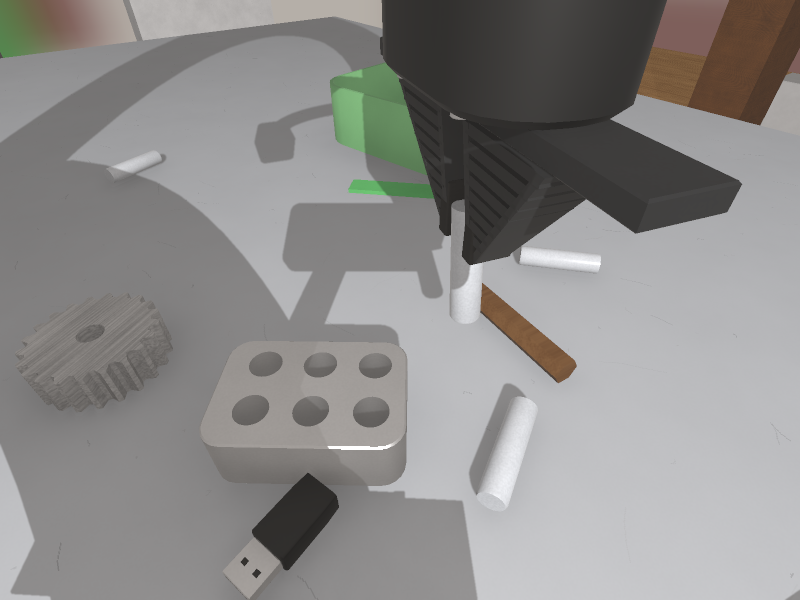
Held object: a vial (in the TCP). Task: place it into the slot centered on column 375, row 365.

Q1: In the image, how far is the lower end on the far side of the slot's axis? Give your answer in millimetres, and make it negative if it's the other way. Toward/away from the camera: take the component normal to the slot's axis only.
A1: 8

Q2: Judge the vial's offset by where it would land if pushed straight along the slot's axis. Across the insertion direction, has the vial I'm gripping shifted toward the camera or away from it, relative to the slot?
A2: It has shifted away from the camera.

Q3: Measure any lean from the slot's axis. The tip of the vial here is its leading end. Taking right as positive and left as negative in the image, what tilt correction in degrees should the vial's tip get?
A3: -2°

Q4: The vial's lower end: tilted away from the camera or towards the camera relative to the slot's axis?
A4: towards

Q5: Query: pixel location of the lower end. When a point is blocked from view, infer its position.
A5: (464, 315)

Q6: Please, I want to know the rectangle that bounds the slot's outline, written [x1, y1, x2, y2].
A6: [358, 353, 391, 378]

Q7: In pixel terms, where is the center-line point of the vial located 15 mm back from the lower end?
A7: (466, 280)

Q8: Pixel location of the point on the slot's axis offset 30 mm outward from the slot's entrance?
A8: (371, 304)

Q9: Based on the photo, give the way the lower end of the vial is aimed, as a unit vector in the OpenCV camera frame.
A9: [0.05, 0.82, 0.57]

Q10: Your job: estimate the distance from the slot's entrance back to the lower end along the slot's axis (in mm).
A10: 19 mm

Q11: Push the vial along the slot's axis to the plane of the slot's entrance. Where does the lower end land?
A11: (460, 351)

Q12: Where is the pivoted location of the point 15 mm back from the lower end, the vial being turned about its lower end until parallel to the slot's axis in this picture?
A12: (468, 282)
